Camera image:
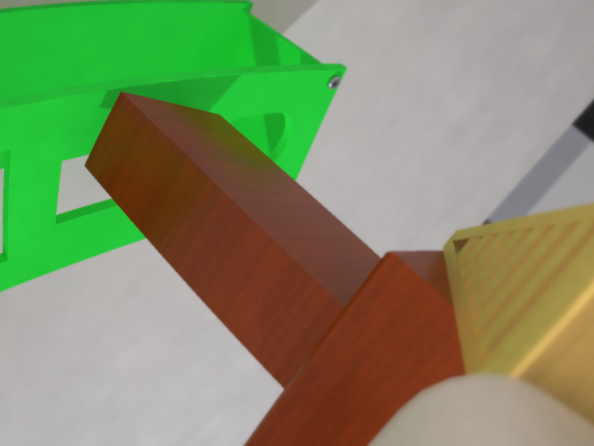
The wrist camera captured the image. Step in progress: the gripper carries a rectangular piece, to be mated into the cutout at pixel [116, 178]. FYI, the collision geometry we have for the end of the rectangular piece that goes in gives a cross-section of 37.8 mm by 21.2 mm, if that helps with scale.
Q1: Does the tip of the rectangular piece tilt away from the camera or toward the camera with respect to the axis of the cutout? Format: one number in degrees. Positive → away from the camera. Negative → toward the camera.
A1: 0

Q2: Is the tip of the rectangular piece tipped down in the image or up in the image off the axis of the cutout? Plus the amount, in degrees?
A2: 0°

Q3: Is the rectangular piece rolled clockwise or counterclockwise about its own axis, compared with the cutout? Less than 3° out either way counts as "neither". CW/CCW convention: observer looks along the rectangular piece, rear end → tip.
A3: clockwise

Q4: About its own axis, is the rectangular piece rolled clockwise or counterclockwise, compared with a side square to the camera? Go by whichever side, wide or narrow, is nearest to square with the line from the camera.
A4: counterclockwise

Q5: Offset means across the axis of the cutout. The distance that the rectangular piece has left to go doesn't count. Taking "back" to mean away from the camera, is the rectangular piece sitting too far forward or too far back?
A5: too far forward

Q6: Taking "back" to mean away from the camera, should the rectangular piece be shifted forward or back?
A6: back

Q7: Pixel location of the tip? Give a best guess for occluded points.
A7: (155, 137)

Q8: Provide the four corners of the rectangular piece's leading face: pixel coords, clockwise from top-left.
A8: (120, 91), (219, 114), (184, 174), (84, 165)

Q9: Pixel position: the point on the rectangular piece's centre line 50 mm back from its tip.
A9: (272, 252)

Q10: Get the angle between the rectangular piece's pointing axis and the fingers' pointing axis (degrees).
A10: 59°

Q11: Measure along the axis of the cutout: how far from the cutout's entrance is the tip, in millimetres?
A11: 8.8 mm

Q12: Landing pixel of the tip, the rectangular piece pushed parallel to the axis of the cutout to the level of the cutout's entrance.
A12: (139, 121)
